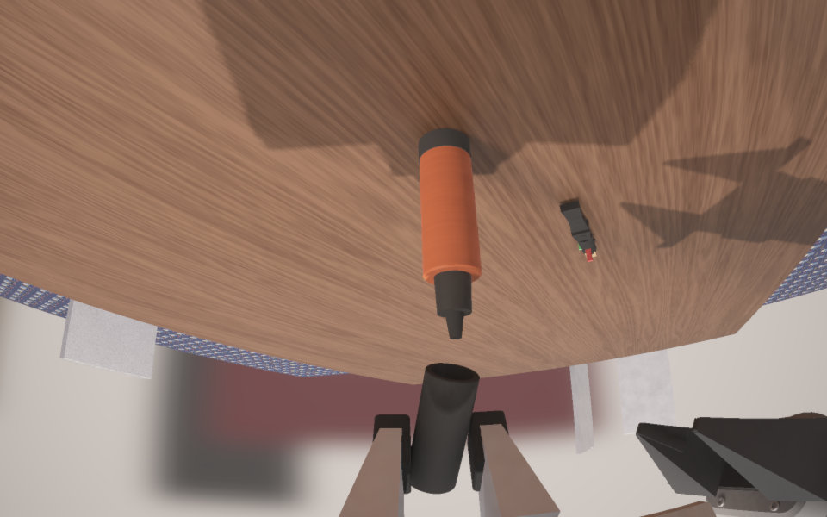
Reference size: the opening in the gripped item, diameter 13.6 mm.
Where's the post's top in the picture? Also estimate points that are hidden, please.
[455, 338]
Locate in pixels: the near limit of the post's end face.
[455, 337]
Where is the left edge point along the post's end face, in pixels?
[449, 338]
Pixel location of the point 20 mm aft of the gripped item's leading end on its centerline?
[441, 428]
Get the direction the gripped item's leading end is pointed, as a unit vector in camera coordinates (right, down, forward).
[0.15, -0.98, -0.08]
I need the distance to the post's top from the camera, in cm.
13.9 cm
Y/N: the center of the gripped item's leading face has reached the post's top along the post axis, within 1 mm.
No
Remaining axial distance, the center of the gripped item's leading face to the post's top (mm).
11 mm
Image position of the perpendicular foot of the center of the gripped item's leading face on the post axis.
[457, 371]
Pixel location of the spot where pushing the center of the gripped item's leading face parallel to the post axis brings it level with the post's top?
[451, 338]
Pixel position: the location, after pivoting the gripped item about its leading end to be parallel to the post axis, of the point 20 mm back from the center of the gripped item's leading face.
[455, 436]
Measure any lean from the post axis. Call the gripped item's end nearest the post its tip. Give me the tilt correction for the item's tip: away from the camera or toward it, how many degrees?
Away from the camera, 26.9°
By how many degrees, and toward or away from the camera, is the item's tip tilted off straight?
26.9 degrees, toward the camera.
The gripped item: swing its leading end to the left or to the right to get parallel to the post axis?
Left
